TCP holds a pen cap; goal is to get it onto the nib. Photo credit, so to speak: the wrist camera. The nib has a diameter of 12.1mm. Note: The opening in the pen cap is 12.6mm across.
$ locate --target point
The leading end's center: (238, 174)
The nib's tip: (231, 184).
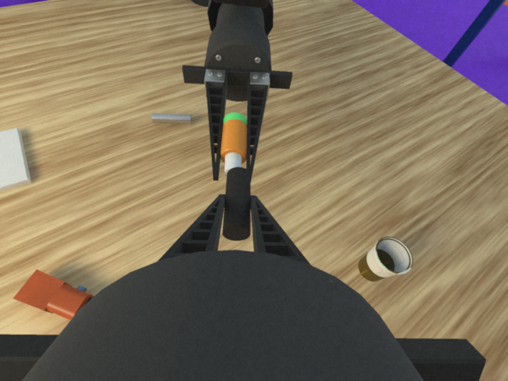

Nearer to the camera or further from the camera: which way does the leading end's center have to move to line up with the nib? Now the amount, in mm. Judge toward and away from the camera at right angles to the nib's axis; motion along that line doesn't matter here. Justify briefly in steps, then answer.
Leading end at (238, 174), nib at (231, 184)
Gap along the axis ≈ 0.8 mm
Pushed straight on, it lands at (238, 173)
Its miss has a component of 10.9 px nearer to the camera
Scale that way ≈ 0.91 px/mm
Offset = 10.9 / 0.91 = 12.0 mm
=> Further, 12.0 mm
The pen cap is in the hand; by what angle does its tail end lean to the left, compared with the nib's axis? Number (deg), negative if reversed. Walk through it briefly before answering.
Leading end at (238, 174)
30 mm back along its center line: (237, 213)
If it were straight, that would be at (237, 216)
The difference has a component of 0.1 px to the left
At about 1.76 px/mm, that's 0.1 / 1.76 = 0.1 mm
Its tail end leans asin(0.1 / 30) = 0° that way
=> 0
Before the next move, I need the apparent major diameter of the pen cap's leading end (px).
24 px
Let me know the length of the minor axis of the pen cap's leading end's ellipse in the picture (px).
16 px
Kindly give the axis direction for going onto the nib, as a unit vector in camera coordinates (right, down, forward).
[0.00, -0.83, 0.56]
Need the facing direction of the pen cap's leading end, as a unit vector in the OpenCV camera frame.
[0.00, -0.77, 0.64]
